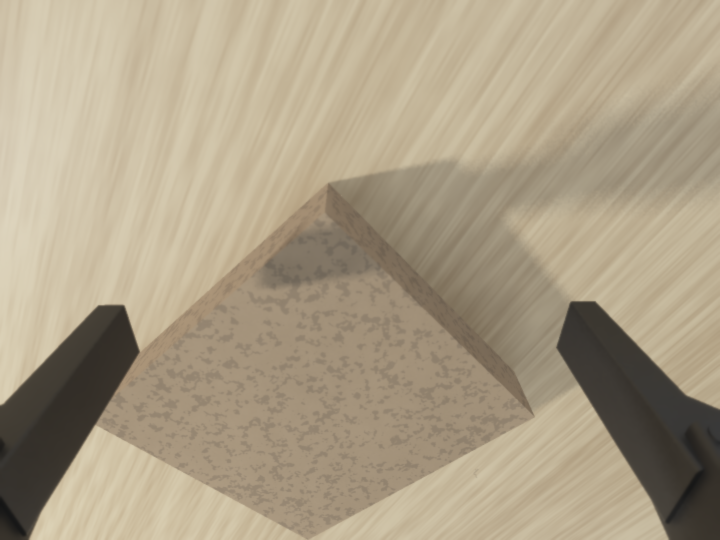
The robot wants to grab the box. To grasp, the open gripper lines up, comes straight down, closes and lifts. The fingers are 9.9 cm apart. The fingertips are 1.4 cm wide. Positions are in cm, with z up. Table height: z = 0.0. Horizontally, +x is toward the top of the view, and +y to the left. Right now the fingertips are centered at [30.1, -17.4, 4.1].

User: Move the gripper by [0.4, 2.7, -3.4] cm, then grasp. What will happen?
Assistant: It slips out as the fingers close.
